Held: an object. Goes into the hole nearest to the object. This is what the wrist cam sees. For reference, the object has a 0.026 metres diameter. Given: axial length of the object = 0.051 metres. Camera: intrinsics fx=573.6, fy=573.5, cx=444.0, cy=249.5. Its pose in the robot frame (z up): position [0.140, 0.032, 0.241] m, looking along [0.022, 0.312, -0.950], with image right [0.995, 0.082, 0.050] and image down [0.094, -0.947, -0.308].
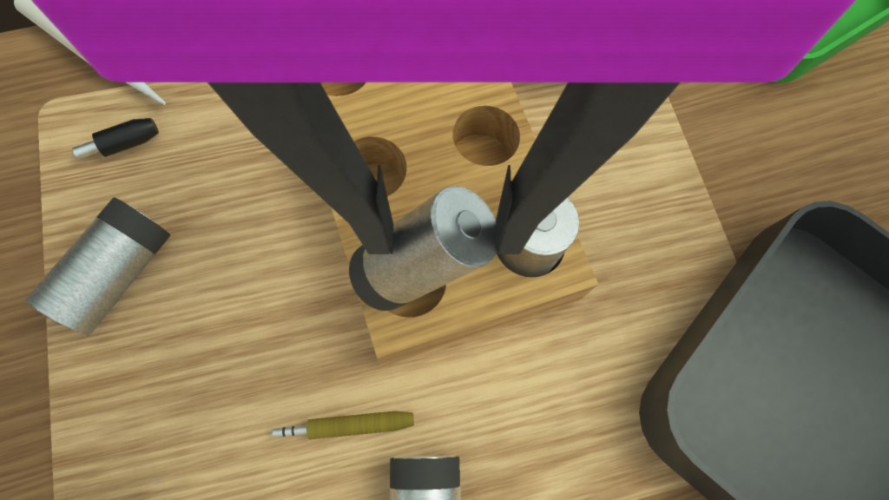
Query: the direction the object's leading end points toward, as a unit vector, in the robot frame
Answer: [-0.55, -0.14, -0.83]
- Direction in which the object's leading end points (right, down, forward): [-0.60, 0.34, 0.73]

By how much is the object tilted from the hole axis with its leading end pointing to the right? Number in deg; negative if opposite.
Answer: -34

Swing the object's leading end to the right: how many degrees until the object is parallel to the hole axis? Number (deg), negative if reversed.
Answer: 34
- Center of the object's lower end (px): [380, 276]

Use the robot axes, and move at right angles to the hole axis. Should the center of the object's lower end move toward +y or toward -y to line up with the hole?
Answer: +y

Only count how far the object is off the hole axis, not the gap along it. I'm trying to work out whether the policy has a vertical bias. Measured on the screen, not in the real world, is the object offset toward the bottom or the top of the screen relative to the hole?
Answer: Bottom
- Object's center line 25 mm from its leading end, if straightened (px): [376, 255]
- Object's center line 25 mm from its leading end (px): [419, 253]
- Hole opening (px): [409, 280]

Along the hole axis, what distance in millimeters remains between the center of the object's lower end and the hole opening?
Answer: Can't tell exactly when looking along the axis: about 9 to 32 mm. A look from the side would help.

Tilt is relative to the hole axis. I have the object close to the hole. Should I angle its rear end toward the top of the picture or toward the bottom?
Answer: Bottom

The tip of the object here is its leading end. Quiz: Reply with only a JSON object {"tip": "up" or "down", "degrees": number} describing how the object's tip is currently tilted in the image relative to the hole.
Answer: {"tip": "down", "degrees": 5}

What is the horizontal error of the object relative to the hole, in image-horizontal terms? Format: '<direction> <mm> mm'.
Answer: left 10.3 mm

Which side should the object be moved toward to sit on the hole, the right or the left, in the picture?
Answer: right
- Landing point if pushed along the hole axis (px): [382, 285]
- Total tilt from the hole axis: 34°
